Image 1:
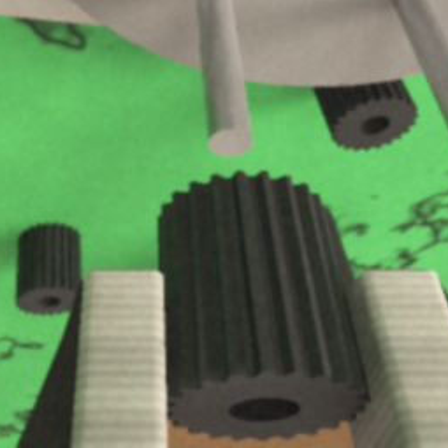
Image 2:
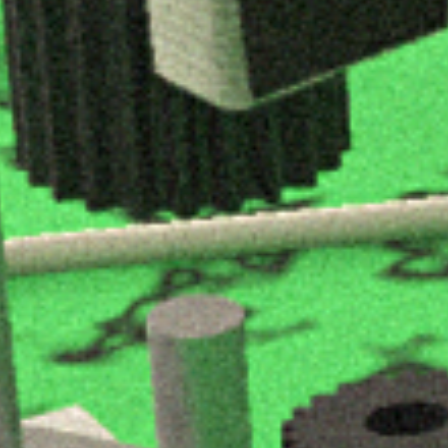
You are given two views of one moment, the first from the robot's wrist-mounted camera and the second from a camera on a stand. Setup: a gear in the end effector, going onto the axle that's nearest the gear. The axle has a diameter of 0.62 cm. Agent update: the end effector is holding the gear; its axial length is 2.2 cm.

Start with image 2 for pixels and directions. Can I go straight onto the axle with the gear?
Yes. It's lined up and straight, so slide it straight on.
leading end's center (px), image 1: [240, 218]
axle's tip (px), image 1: [230, 142]
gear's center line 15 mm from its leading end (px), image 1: [255, 342]
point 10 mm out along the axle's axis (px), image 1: [238, 206]
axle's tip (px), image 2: [195, 315]
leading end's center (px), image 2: [185, 148]
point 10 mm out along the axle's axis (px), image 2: [185, 174]
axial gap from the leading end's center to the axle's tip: 11.7 mm
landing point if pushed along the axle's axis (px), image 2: [197, 314]
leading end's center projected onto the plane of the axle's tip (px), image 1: [231, 143]

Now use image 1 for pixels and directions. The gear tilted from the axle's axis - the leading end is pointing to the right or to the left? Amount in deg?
0 deg
